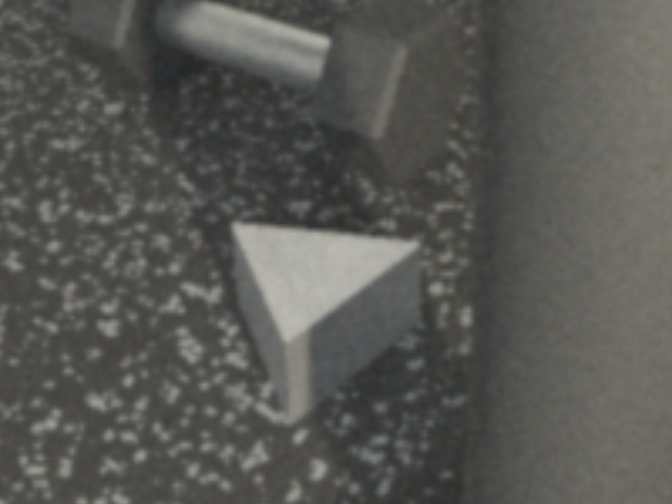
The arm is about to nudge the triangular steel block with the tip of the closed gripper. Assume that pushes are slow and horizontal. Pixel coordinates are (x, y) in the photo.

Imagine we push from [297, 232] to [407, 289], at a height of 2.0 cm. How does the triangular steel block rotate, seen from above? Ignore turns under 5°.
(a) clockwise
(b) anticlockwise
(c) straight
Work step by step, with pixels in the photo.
In the photo, it goes mostly right.
The center of mass is at [314, 307]. Projected to the push's height, it's at [314, 298].
The push's line passes above the center of mass.
Pushing right, above the center of mass, turns it clockwise.
Answer: a
